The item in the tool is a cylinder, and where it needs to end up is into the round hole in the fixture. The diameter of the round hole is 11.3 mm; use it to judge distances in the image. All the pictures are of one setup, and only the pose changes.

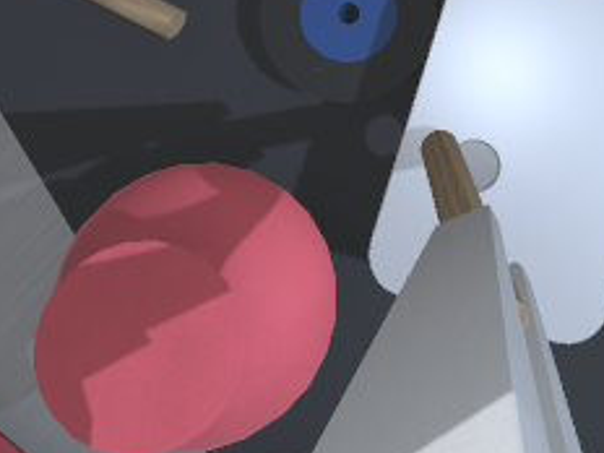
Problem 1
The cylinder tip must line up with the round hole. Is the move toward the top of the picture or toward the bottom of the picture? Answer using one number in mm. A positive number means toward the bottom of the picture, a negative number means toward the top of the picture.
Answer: 5
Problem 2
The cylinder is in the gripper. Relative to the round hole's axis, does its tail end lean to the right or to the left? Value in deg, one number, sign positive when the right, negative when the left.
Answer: 12
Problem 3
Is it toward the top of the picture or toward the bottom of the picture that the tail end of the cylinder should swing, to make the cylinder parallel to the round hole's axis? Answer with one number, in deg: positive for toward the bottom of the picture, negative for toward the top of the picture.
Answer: -16
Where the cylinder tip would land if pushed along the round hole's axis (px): [440, 146]

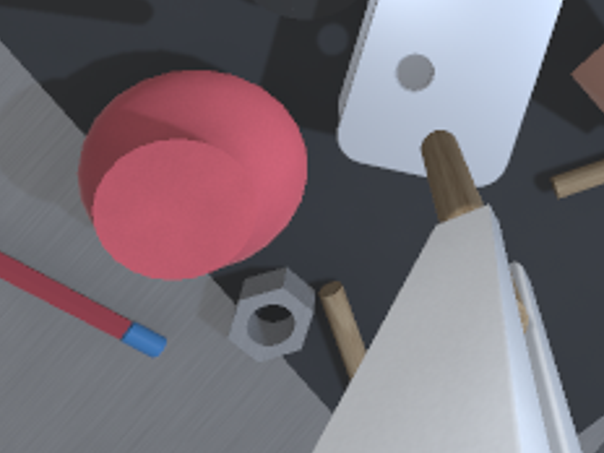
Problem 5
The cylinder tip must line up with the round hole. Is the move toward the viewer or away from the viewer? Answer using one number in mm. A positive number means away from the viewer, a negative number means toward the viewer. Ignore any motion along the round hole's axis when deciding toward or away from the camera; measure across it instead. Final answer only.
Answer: 0
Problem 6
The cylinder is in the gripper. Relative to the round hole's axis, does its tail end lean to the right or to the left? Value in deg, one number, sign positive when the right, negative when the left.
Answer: 0
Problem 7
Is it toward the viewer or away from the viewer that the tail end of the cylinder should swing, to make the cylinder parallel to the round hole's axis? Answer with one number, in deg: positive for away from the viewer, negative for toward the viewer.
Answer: 0
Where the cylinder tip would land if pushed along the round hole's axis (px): [414, 73]

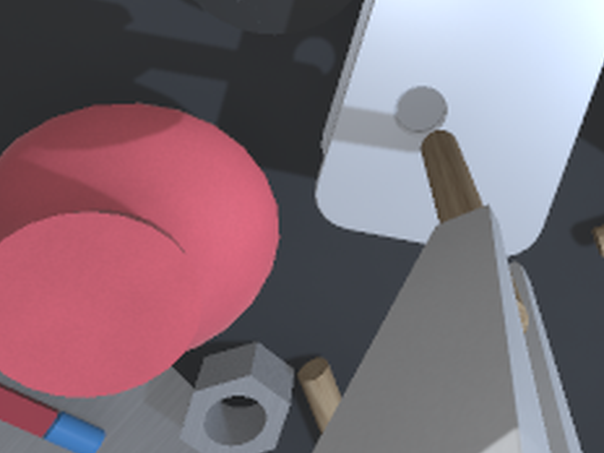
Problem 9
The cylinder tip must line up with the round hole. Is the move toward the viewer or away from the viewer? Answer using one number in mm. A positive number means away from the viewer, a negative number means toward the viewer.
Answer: -8
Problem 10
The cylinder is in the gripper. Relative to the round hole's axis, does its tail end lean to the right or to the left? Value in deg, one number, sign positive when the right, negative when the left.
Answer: 2
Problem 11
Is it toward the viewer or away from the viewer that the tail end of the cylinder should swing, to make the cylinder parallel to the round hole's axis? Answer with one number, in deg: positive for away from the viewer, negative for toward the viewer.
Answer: 2
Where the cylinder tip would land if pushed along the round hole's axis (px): [437, 138]

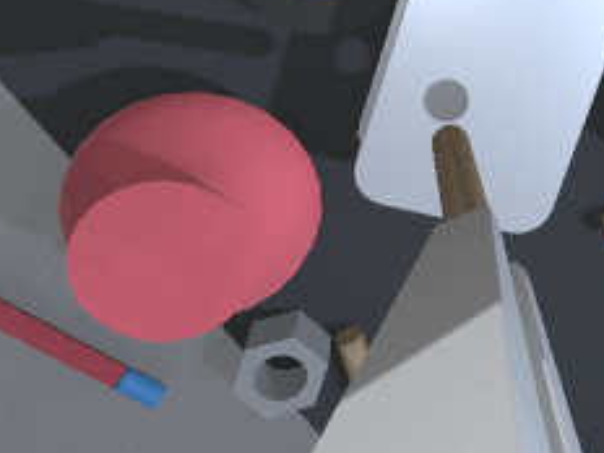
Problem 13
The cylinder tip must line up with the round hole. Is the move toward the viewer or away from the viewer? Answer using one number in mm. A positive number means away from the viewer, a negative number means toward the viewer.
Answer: 0
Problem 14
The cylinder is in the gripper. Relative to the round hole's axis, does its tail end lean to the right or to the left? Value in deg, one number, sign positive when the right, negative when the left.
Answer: 0
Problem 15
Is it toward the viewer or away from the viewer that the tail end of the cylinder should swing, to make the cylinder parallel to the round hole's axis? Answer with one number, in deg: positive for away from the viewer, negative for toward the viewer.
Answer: 0
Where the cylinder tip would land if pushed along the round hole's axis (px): [441, 102]
